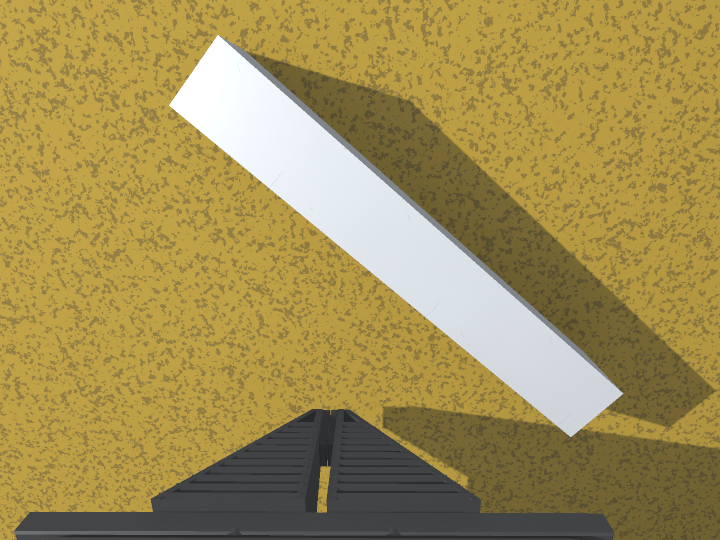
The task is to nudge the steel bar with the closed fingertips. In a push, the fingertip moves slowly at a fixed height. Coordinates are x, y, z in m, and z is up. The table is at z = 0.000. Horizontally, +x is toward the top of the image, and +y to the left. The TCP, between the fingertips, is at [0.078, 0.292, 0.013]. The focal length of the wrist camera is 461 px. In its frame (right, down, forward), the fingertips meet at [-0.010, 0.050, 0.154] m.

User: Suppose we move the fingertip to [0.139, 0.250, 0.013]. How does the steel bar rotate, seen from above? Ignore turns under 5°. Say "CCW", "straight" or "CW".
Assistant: CCW
